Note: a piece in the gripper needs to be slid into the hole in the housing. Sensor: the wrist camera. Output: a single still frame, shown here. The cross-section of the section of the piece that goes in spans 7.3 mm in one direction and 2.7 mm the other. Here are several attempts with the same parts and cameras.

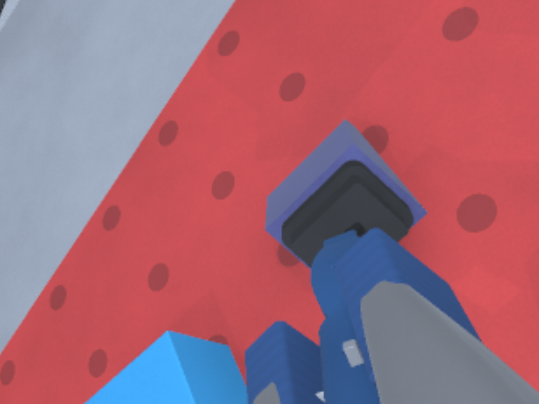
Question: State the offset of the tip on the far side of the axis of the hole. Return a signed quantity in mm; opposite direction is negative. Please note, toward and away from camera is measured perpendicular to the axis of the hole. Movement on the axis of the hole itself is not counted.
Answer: -1.2

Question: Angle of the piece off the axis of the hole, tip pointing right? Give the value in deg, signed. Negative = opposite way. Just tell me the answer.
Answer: 0

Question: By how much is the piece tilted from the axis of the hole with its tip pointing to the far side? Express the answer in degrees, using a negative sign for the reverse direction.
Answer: 0

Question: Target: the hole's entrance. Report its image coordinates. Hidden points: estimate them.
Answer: (348,239)

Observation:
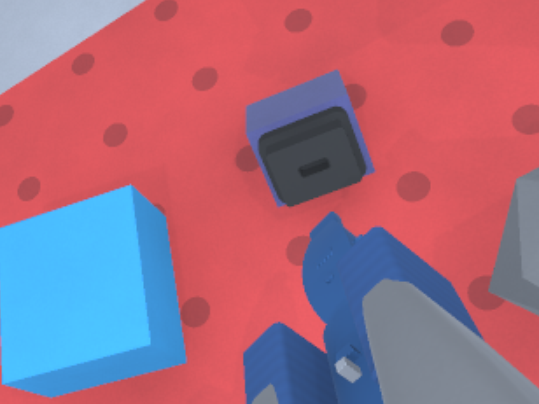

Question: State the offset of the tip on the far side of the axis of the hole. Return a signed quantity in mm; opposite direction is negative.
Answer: -2.3

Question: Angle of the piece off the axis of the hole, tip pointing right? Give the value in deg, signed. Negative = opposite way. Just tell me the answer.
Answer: -3

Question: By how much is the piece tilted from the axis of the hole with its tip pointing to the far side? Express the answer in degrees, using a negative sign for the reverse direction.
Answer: 1

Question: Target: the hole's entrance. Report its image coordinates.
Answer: (314,168)

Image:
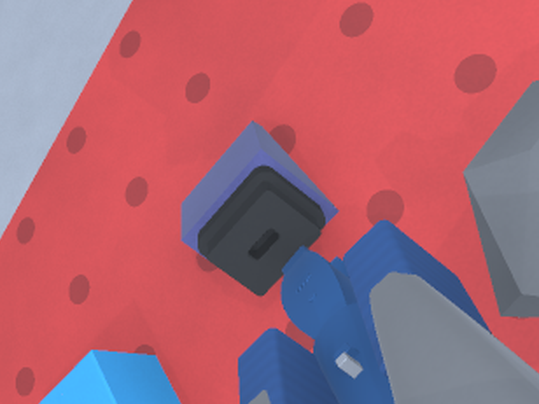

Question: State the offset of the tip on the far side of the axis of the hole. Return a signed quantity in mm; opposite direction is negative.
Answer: 4.3

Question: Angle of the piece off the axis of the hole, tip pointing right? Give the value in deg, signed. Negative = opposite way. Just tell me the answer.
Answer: -6

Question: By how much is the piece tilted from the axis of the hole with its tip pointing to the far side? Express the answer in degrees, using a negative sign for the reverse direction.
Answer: 5

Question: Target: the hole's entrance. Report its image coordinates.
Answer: (264,245)

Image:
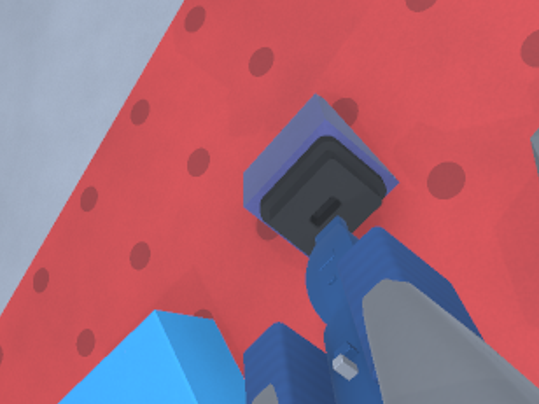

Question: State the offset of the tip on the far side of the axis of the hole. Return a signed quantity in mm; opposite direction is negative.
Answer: -0.1

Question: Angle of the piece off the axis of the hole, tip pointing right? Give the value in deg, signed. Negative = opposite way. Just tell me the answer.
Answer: 0

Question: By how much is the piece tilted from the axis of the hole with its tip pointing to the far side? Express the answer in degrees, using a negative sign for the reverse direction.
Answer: 0

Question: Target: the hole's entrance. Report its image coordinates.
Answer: (325,212)

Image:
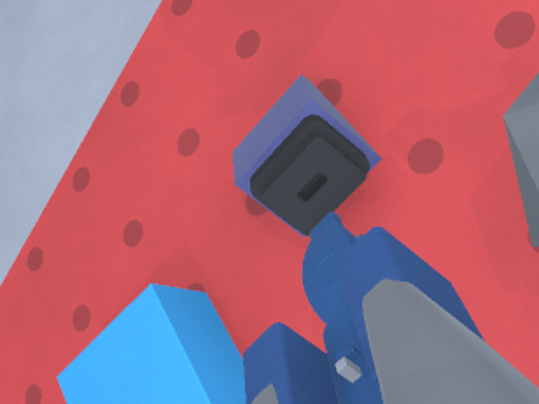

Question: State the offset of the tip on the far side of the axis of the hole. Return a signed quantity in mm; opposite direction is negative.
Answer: 0.0

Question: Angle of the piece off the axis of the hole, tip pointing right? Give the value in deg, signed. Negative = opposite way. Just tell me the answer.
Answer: 0

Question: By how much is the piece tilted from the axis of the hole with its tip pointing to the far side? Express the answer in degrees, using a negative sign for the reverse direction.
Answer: 0

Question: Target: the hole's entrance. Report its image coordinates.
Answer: (312,188)

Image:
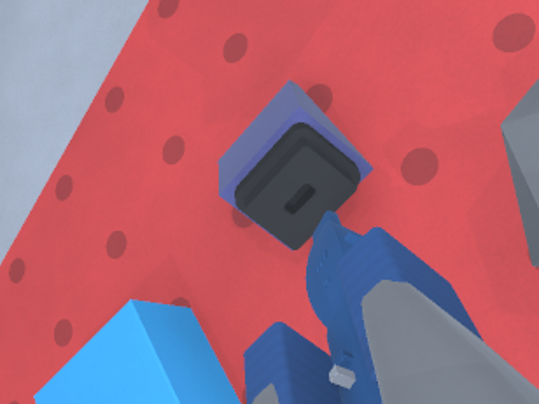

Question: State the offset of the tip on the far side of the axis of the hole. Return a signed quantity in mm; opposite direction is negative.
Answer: 2.6

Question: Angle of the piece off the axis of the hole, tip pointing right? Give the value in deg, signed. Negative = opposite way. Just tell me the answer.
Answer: 0

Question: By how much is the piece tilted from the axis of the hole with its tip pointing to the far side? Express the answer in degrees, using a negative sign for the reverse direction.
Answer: 0

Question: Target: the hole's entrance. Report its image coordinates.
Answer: (300,200)

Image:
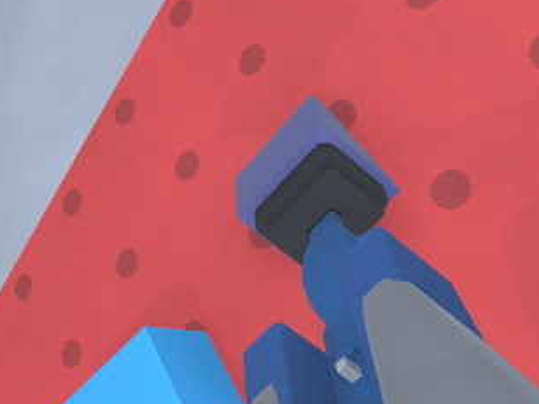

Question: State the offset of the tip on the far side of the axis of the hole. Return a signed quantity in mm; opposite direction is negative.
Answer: 0.0

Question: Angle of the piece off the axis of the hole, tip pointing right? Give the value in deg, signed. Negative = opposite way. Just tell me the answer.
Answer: 0

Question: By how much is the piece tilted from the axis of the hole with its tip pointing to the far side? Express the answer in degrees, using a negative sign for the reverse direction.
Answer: 0

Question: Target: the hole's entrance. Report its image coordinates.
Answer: (324,225)

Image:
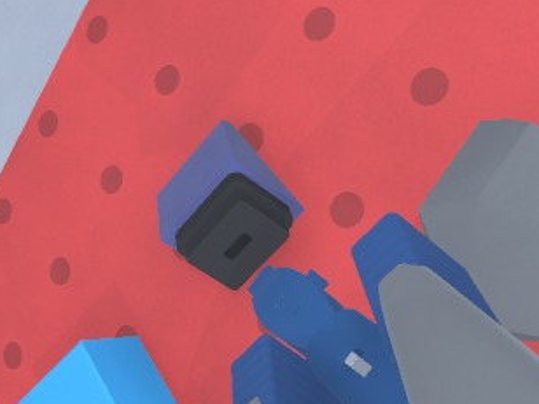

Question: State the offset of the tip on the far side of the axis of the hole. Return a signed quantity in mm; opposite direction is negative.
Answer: -1.6

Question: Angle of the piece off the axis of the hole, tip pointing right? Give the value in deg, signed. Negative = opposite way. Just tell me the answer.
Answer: -14

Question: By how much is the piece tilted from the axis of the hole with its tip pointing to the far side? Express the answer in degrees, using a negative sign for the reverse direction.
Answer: 15

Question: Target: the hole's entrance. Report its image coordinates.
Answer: (238,247)
